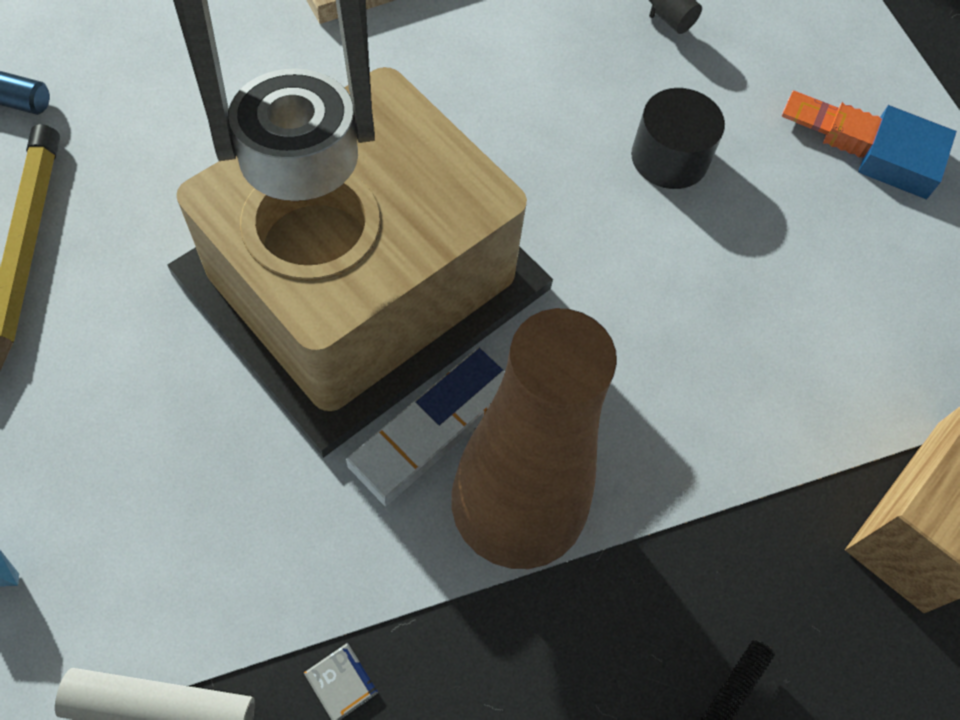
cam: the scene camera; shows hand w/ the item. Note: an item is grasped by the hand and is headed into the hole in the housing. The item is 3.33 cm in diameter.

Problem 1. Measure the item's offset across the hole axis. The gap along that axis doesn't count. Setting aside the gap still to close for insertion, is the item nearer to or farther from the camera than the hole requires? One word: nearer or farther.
farther
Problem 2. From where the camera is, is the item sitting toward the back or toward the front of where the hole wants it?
back
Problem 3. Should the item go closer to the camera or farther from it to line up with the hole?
Closer
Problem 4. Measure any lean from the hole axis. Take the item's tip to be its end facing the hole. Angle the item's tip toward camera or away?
away
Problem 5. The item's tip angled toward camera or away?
toward
